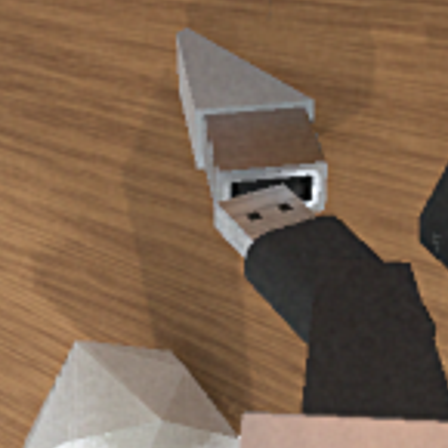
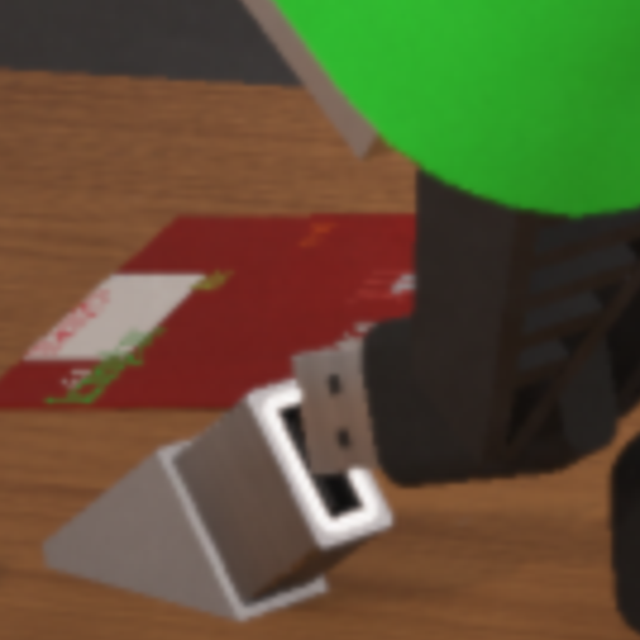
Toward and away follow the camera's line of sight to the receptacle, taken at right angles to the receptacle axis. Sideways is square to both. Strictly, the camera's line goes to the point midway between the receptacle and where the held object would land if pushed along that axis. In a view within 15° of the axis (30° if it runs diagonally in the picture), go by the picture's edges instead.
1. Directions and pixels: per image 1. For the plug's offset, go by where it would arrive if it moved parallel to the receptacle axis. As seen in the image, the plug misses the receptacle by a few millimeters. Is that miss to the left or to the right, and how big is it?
To the left, 3.8 mm
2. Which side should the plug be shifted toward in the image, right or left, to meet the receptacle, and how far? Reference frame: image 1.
Right, 3.8 mm
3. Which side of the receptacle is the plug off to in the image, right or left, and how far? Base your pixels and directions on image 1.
Left, 3.8 mm
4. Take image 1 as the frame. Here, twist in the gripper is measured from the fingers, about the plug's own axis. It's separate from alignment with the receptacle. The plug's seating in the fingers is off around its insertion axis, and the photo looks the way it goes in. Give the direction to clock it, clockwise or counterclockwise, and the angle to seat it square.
counterclockwise, 5°
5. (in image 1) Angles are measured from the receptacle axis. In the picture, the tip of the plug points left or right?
left
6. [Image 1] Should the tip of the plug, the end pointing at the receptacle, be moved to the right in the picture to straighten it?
Yes
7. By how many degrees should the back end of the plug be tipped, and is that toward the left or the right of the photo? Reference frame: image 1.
21°, toward the left.
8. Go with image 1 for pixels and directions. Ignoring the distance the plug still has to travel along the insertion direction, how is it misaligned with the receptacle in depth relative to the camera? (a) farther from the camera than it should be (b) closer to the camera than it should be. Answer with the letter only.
b
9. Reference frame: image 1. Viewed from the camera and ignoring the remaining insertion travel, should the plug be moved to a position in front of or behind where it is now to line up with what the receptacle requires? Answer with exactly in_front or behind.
behind
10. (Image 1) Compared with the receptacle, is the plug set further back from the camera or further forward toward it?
Further forward
